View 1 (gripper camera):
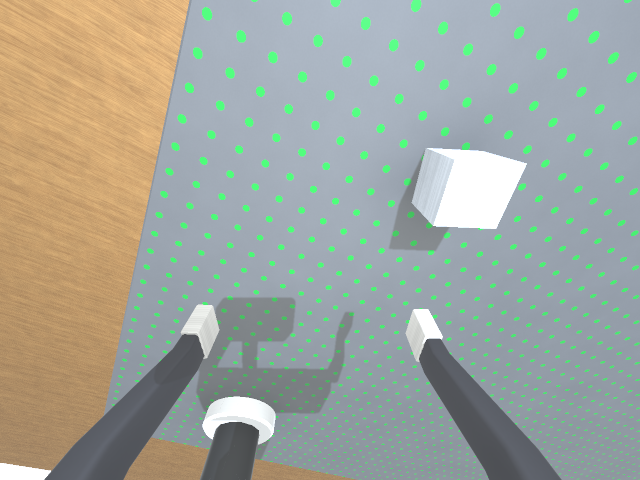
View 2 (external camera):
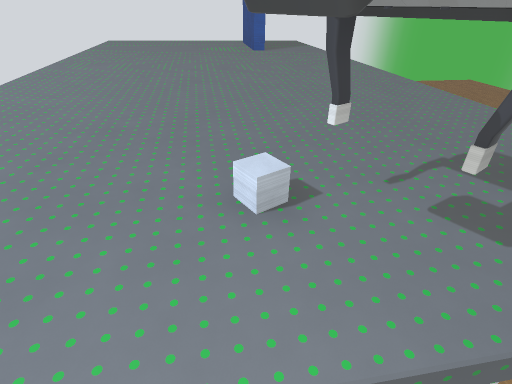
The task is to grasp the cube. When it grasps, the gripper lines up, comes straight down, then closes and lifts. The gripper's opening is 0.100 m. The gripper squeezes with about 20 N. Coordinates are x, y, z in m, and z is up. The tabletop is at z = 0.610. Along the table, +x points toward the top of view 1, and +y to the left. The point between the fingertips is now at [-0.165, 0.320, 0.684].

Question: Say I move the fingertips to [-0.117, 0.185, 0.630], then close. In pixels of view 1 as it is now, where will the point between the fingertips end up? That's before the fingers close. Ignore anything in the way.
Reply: [532, 196]

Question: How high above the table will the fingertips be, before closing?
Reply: 0.020 m

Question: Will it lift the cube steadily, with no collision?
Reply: No
